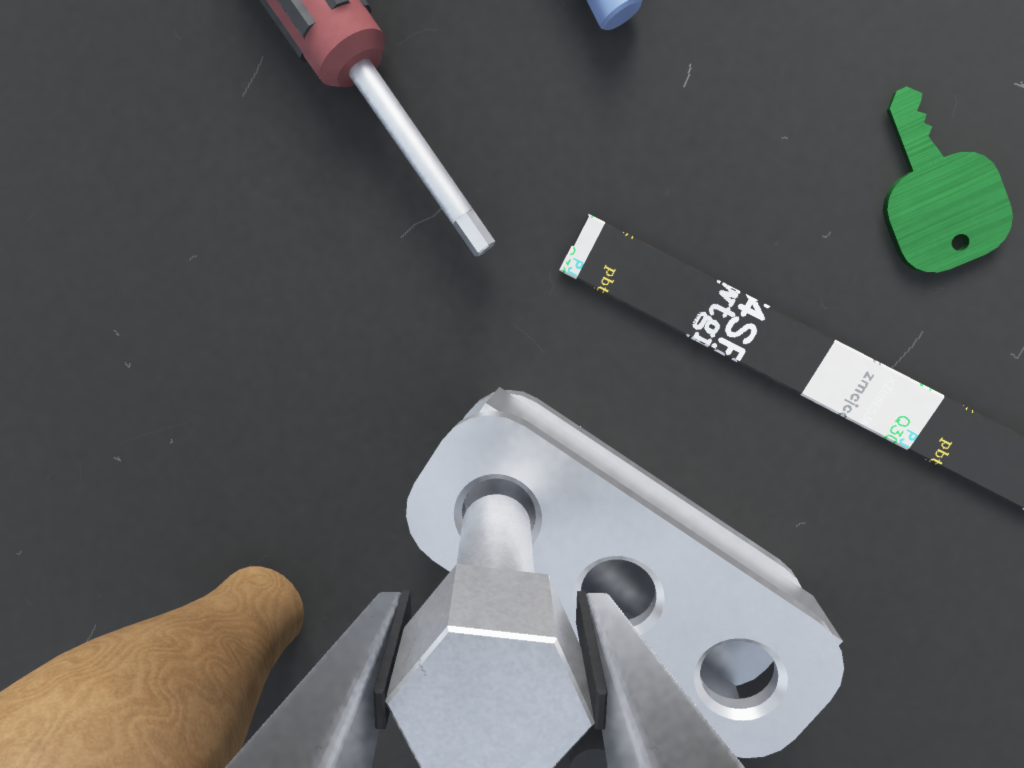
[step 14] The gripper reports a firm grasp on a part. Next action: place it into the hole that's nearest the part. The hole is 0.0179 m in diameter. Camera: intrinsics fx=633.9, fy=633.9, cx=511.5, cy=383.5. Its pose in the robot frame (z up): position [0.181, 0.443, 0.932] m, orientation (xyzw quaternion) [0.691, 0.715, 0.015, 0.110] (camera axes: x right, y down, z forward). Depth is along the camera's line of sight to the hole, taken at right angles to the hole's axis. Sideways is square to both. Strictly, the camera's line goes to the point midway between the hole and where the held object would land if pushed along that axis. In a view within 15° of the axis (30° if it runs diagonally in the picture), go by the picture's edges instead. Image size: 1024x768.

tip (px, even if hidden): [496, 522]
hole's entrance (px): [497, 516]
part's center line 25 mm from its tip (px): [494, 579]
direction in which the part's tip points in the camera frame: [-0.01, -0.24, 0.97]
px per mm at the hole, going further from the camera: 4.0
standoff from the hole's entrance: 2.8 mm
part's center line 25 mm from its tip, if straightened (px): [475, 572]
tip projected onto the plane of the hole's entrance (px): [498, 517]

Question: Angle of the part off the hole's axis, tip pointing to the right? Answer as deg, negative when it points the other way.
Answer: -9

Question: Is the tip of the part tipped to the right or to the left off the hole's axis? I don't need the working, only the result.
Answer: left

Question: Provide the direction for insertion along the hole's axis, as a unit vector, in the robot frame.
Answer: [0.00, 0.00, -1.00]

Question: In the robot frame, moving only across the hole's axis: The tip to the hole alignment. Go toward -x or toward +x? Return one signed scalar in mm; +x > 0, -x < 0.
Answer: -0.1

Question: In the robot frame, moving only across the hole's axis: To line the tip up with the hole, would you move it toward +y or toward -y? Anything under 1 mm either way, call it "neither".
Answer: neither

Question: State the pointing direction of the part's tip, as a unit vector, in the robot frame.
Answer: [-0.06, -0.15, -0.99]

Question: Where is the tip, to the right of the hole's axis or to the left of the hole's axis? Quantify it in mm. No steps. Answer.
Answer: 0.2 mm right

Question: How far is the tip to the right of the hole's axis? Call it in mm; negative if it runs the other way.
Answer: 0.2
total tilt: 9°
